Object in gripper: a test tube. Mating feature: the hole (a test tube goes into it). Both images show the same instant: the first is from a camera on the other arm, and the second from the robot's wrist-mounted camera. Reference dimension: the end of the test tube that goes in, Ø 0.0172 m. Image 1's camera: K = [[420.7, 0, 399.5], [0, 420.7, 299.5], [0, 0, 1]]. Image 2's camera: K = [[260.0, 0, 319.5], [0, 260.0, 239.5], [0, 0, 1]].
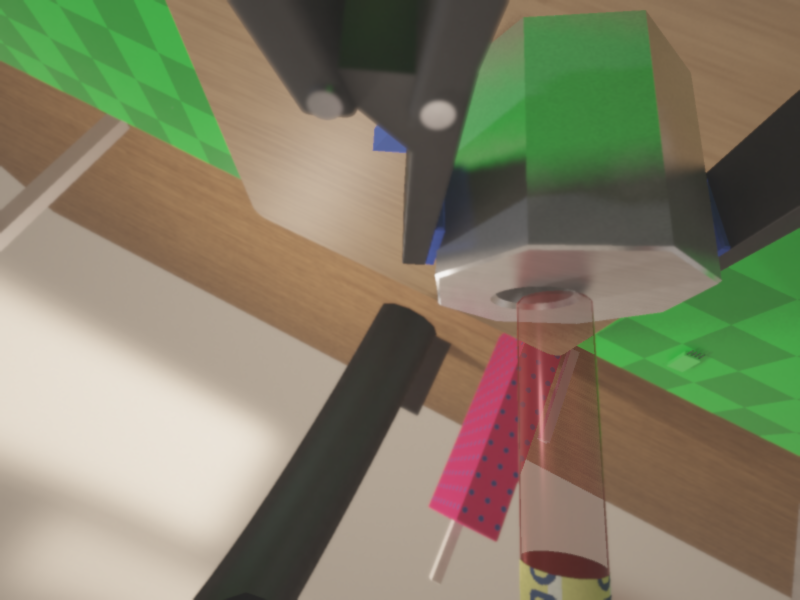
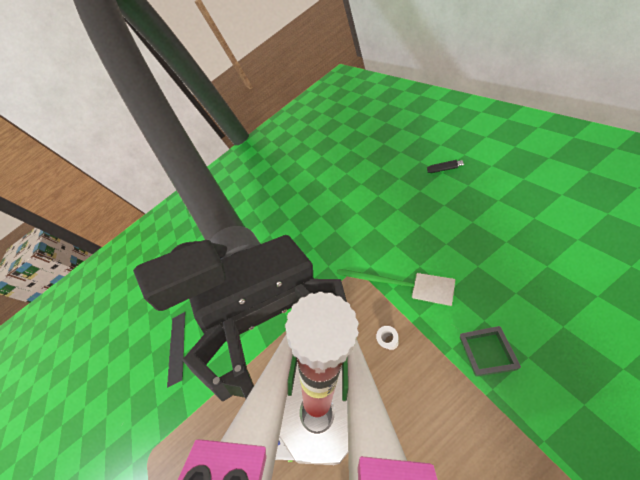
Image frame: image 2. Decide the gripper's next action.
Shift the test tube 6 mm down in the image. Then slide it straight in.
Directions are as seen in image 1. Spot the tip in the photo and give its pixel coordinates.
(553, 300)
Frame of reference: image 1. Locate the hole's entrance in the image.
(534, 299)
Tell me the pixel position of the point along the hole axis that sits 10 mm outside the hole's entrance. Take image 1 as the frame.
(535, 338)
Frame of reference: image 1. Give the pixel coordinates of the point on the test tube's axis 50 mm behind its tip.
(562, 531)
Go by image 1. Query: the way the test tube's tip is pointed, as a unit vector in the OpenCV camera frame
[0.06, -0.96, 0.27]
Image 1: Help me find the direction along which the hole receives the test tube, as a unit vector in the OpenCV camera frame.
[0.06, -0.96, 0.27]
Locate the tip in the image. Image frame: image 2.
(317, 401)
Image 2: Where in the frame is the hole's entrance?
(317, 412)
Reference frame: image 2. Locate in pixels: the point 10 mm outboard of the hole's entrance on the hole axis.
(317, 409)
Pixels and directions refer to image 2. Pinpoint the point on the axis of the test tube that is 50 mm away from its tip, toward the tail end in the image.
(318, 379)
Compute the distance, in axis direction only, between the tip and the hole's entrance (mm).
1 mm
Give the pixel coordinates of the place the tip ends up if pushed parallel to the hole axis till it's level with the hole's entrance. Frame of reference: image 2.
(317, 401)
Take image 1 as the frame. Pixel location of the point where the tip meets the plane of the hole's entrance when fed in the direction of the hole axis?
(553, 295)
